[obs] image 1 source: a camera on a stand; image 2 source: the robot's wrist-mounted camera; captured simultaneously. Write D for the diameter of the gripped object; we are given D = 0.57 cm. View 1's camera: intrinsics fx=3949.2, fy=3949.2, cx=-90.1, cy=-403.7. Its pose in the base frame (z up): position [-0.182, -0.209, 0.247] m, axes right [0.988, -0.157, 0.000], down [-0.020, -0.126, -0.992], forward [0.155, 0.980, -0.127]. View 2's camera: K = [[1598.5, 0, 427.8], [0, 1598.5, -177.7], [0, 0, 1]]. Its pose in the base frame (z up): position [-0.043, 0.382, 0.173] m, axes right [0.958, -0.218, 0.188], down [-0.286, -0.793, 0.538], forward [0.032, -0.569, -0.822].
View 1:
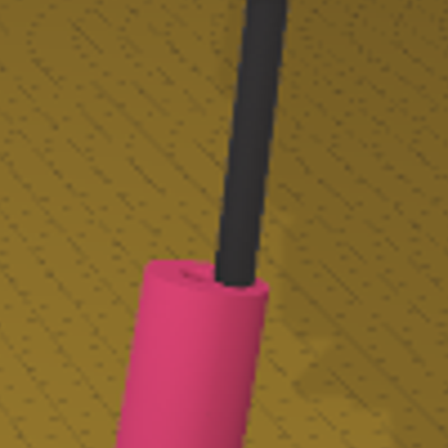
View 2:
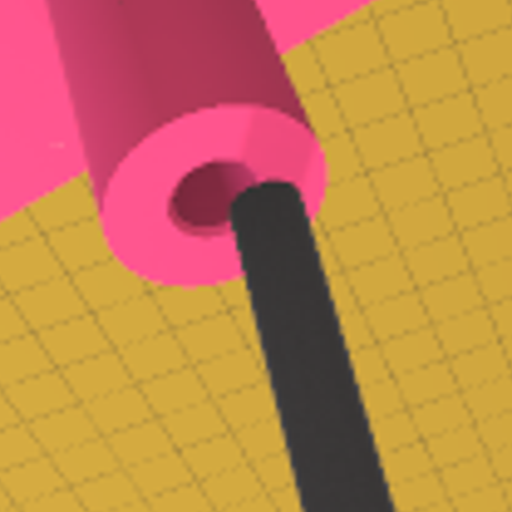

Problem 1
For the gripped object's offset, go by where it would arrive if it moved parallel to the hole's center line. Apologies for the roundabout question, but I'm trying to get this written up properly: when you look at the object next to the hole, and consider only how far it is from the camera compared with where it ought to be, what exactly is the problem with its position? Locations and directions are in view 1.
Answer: It's too close to the camera
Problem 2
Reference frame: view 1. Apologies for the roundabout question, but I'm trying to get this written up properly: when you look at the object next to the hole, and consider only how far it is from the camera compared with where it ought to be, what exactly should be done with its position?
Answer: Move it farther from the camera
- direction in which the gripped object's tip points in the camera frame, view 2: [-0.29, -0.59, 0.76]
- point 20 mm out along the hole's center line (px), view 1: (231, 132)
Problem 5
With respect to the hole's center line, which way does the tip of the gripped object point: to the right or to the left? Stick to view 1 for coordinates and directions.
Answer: right
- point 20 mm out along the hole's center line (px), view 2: (288, 402)
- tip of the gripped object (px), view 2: (265, 206)
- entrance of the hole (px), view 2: (217, 198)
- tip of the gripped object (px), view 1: (233, 279)
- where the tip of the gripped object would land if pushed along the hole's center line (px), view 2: (263, 201)
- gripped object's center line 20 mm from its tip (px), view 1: (250, 139)
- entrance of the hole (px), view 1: (207, 277)
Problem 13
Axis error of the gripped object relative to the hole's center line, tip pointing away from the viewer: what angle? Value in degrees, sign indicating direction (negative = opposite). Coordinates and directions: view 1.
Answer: 8.5
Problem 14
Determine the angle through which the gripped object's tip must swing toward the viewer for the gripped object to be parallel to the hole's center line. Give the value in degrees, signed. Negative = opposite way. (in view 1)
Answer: 8.5
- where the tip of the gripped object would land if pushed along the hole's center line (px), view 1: (233, 284)
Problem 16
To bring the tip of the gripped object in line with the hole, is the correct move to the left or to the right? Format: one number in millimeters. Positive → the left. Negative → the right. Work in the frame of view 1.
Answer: 3.5
